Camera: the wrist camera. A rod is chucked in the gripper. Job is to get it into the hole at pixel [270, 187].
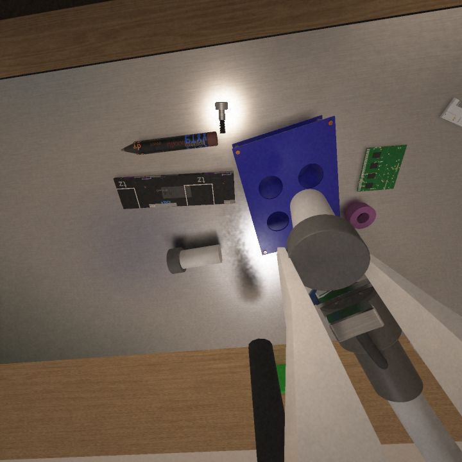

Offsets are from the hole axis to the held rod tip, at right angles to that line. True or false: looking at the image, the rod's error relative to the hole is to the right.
True

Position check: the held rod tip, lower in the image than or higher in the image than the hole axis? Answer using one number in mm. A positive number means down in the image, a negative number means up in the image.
-12.4

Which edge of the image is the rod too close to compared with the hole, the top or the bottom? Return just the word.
top

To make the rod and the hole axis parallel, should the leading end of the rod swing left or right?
left
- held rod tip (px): (307, 205)
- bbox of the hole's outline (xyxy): [258, 175, 282, 199]
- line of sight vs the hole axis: 20.9°
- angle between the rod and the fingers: 10.5°
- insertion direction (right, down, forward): [0.00, -0.50, 0.87]
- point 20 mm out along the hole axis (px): (273, 193)
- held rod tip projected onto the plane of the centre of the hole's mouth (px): (285, 178)
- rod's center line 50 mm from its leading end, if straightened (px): (331, 235)
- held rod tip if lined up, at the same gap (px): (286, 218)
